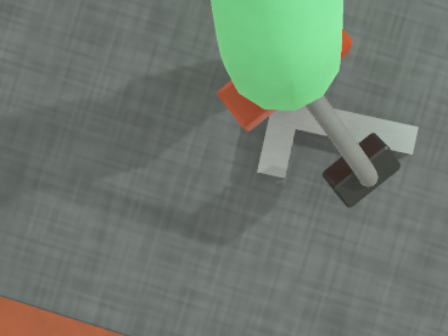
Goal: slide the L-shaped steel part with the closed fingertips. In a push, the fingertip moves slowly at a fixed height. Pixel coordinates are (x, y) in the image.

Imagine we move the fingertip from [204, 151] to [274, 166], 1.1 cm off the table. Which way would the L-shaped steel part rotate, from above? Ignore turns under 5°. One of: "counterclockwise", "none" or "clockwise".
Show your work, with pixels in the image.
In the image, it goes mostly right.
The center of mass is at [325, 132].
The push's line passes below the center of mass.
Pushing right, below the center of mass, turns it counterclockwise.
Answer: counterclockwise
